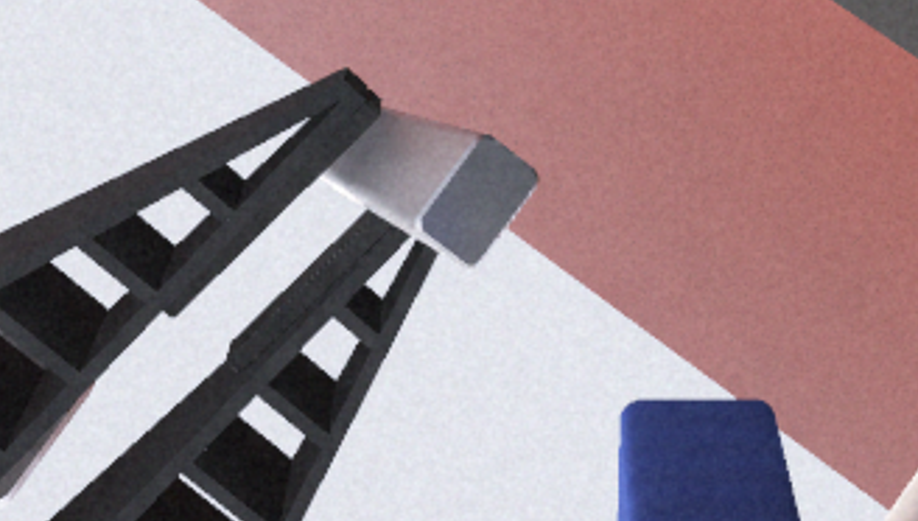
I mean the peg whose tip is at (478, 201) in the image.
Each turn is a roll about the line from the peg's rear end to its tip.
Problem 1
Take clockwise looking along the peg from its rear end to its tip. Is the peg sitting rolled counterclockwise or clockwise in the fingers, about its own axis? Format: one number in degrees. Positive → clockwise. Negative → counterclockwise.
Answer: 4
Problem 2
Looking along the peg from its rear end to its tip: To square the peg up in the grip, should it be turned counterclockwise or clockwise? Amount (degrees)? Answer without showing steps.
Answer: 4° counterclockwise
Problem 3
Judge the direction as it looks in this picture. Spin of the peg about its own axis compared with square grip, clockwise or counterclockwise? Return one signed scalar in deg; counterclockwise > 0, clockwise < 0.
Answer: 4
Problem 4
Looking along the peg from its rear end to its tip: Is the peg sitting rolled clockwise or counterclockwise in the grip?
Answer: Clockwise
